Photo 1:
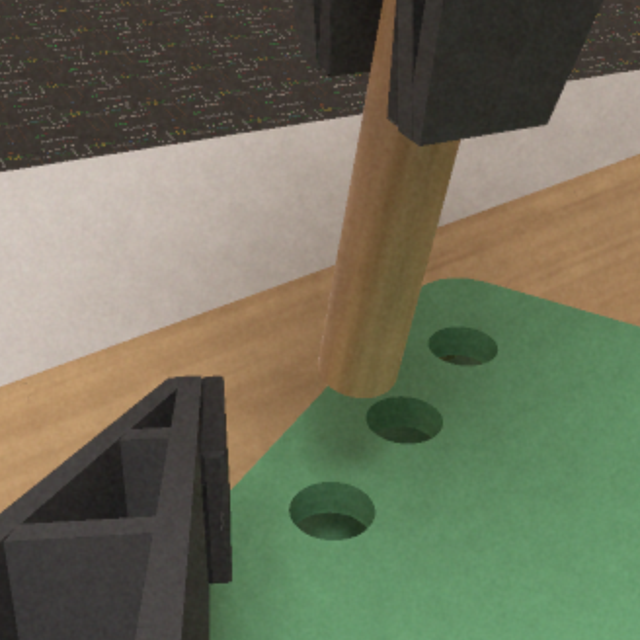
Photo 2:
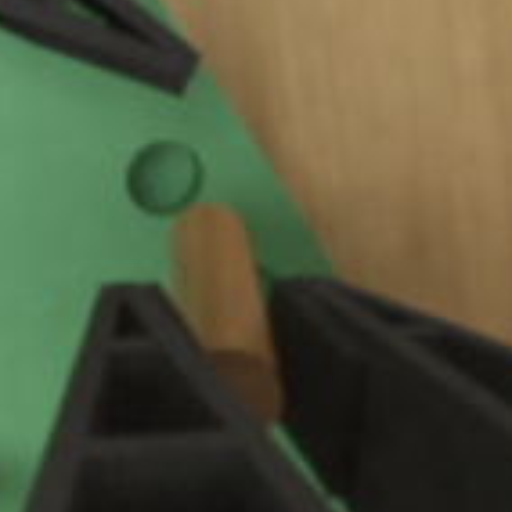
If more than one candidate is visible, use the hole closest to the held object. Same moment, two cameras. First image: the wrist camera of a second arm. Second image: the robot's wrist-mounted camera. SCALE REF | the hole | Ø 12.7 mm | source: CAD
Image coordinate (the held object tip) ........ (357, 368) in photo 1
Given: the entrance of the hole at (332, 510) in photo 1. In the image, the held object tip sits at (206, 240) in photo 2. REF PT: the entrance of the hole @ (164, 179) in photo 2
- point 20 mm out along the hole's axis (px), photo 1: (337, 401)
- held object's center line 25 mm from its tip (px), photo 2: (214, 298)
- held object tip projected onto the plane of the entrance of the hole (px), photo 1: (349, 500)
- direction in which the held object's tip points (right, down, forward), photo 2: [0.09, -0.39, 0.92]
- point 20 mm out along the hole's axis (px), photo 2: (195, 210)
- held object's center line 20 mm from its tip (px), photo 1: (383, 252)
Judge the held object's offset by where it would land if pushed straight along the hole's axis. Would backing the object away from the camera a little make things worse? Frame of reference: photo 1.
Yes
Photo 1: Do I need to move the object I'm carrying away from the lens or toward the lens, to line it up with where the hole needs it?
I need to move it toward the lens.
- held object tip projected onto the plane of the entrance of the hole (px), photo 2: (169, 199)
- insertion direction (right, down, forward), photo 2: [-0.12, -0.38, 0.92]
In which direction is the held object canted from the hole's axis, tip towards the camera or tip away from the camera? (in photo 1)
away
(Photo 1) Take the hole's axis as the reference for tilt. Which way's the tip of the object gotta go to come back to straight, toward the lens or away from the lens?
Toward
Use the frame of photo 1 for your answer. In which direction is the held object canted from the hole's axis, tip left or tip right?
left
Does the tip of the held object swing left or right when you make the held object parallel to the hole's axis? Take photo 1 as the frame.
right
